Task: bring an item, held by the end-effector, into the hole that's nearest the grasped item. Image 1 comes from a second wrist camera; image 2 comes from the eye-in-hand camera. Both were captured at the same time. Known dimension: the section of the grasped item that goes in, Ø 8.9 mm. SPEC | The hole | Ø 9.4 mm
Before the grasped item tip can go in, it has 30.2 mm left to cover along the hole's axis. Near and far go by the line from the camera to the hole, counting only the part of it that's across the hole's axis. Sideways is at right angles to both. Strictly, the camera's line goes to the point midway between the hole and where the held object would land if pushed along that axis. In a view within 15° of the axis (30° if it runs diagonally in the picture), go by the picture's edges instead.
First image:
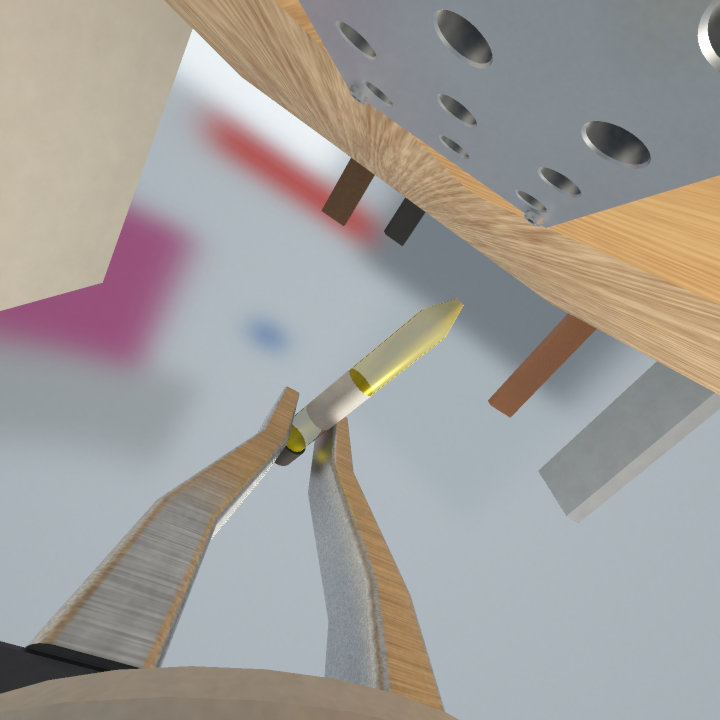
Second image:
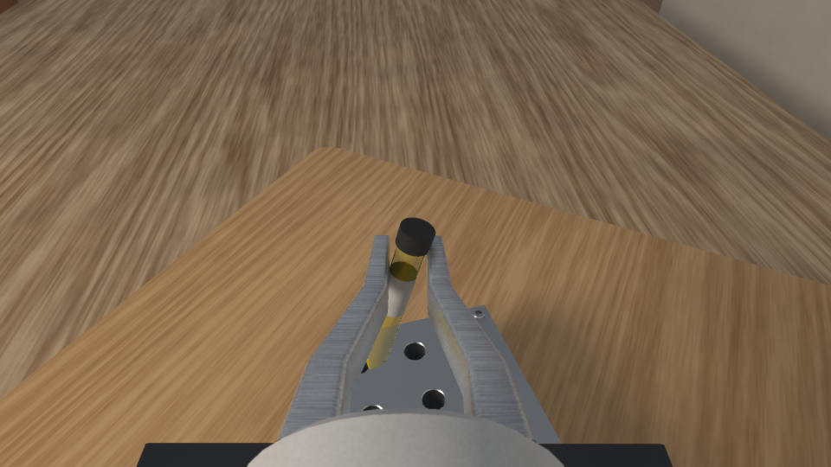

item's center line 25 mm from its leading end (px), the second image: (387, 320)
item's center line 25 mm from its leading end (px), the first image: (380, 366)
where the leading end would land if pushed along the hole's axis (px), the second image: (374, 414)

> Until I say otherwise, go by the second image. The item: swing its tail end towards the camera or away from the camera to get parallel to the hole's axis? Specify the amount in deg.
0.3° towards
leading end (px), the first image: (460, 301)
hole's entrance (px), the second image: (372, 415)
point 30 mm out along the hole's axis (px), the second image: (369, 369)
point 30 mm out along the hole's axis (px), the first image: (464, 303)
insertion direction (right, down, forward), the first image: [0.54, -0.77, -0.34]

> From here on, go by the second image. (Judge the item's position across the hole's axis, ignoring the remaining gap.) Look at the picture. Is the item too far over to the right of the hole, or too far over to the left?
right
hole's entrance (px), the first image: (558, 182)
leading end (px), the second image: (371, 367)
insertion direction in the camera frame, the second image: [-0.01, 0.77, 0.63]

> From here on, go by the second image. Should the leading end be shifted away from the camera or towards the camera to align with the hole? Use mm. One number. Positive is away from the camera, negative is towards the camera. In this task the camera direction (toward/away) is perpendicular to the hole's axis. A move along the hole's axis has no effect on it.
-0.4
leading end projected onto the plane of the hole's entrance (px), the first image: (555, 180)

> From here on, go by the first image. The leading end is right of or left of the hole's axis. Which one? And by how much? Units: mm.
0.9 mm left

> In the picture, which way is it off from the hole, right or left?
left
